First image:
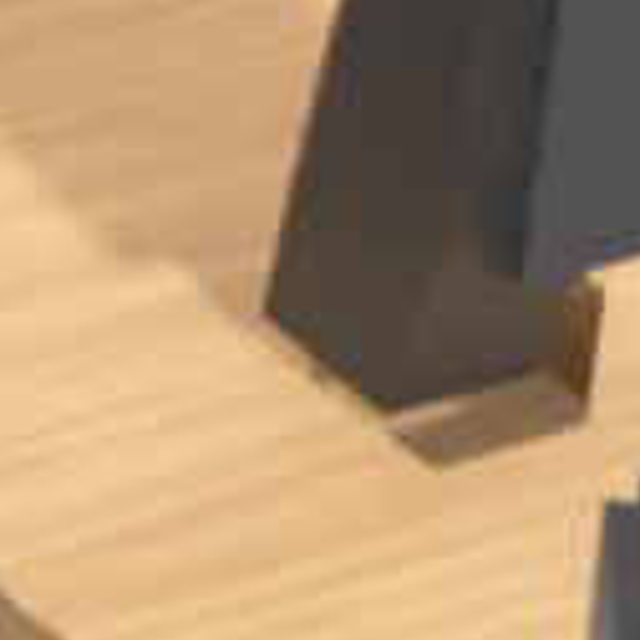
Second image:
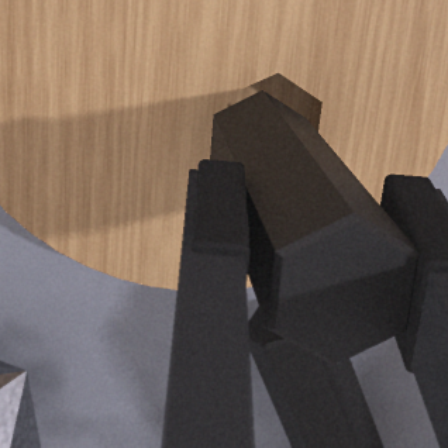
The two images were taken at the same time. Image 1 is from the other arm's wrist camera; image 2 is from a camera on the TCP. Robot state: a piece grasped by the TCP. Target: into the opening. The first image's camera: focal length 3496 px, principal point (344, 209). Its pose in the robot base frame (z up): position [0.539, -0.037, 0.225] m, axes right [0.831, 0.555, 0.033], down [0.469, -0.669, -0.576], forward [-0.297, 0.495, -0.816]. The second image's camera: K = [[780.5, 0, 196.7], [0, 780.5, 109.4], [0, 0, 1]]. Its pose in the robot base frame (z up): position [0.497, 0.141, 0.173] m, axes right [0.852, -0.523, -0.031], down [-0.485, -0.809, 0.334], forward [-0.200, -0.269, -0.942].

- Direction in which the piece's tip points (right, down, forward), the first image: [-0.15, 0.49, 0.86]
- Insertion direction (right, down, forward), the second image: [0.03, -0.33, 0.94]
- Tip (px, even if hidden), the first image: (408, 282)
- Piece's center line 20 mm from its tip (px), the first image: (457, 138)
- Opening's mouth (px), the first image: (459, 334)
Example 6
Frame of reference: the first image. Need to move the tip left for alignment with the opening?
No
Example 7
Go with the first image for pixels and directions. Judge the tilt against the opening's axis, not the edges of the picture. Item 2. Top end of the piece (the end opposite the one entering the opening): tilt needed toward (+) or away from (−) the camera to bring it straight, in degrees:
-5.2°
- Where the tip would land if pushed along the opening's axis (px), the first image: (406, 309)
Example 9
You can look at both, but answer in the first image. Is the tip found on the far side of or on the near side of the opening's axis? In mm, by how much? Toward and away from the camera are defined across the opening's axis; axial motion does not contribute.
Far side, 2 mm
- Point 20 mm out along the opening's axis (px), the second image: (279, 161)
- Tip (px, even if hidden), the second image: (256, 141)
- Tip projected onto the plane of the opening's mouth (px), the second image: (256, 134)
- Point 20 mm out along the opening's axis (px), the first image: (477, 168)
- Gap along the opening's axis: 3 mm
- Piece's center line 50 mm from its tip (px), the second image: (317, 246)
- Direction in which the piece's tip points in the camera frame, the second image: [-0.11, -0.27, 0.96]
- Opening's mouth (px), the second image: (272, 123)
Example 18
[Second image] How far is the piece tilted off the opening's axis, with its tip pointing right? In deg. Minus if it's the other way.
-8.4
